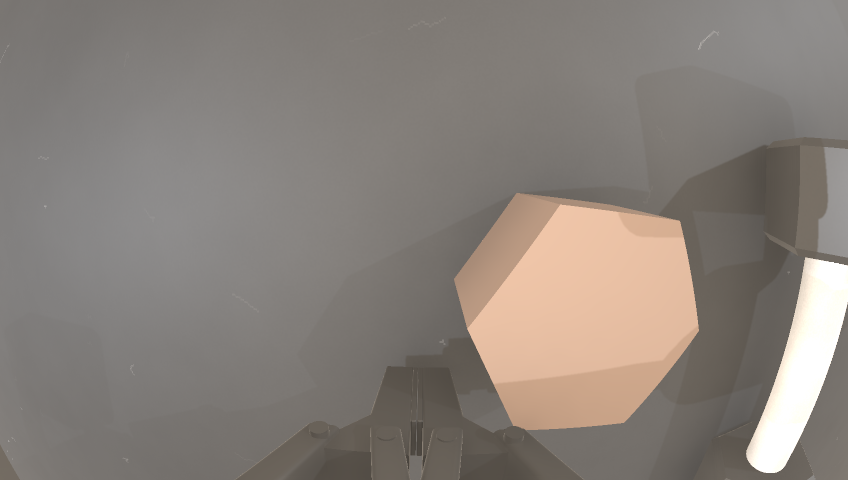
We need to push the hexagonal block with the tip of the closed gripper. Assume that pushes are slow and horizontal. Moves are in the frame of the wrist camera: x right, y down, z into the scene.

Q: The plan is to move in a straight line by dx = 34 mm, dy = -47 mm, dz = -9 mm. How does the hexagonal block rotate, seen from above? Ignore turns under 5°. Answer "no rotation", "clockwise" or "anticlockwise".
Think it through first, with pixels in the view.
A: The push goes from [417, 384] to [540, 231].
In the view, it goes mostly up.
The center of mass is at [574, 305]. Projected to the push's height, it's at [560, 292].
The push's line passes left of the center of mass.
Pushing up, left of the center of mass, turns it clockwise.
Answer: clockwise
